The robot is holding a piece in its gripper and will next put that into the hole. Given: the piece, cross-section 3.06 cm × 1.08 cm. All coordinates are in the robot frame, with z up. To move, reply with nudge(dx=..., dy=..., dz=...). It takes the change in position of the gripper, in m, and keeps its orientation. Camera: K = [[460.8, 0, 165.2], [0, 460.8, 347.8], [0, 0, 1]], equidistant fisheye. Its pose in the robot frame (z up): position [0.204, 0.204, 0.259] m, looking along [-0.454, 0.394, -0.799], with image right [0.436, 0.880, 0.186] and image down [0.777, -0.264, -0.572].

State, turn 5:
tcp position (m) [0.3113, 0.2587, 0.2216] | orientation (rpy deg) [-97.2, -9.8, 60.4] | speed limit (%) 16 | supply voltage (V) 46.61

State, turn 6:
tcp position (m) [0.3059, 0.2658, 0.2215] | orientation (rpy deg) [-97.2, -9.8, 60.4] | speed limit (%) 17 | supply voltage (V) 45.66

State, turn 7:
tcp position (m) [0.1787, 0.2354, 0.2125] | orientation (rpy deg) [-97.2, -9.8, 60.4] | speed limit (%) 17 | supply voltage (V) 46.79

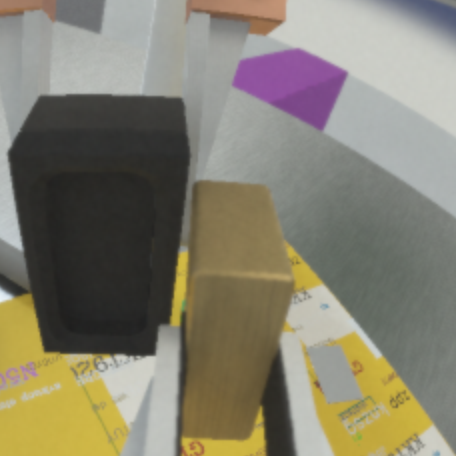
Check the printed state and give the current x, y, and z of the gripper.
[0.1787, 0.2354, 0.2125]
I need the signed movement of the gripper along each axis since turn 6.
[-0.1272, -0.0304, -0.0090]
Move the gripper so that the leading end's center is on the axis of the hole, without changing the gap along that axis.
nudge(dx=-0.0077, dy=-0.0166, dz=-0.0072)
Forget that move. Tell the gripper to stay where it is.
nudge(dx=0.0000, dy=0.0000, dz=0.0000)
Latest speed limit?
17%
